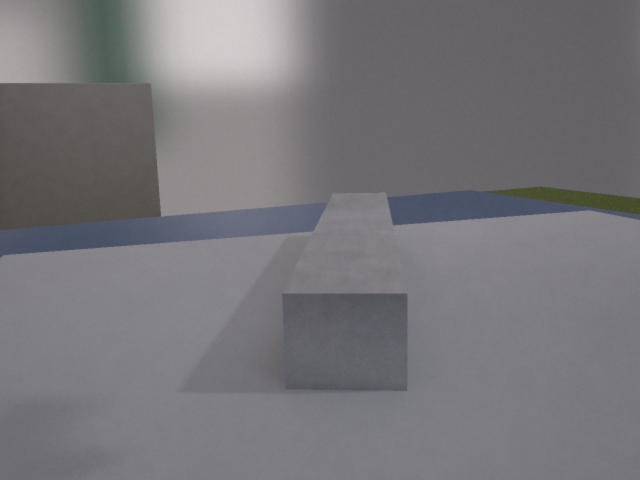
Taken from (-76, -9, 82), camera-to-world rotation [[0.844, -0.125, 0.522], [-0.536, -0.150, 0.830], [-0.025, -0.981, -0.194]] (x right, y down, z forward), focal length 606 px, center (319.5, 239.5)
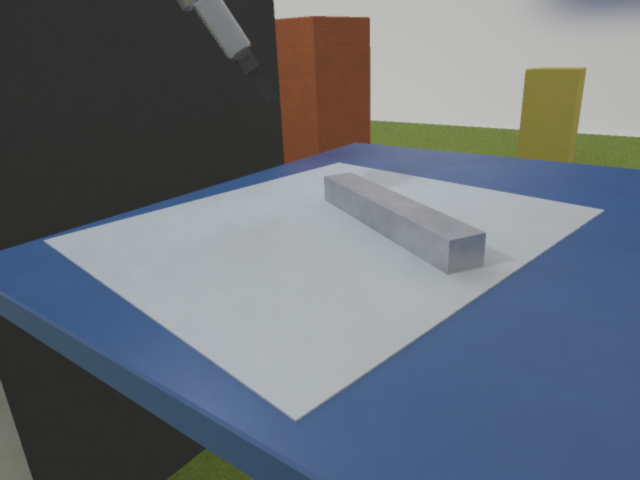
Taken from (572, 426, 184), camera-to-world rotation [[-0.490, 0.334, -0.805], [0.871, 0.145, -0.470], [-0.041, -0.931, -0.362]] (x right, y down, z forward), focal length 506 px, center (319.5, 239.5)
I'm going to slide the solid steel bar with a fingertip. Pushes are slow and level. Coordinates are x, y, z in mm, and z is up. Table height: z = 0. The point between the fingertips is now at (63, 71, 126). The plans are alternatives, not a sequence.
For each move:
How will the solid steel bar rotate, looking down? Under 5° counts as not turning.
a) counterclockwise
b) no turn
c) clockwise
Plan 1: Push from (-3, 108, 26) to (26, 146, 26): b
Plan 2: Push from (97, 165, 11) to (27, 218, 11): c
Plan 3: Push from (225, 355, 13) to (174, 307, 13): b
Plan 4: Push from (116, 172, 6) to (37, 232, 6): c
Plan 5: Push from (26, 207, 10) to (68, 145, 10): a
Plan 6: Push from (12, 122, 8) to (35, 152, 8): b
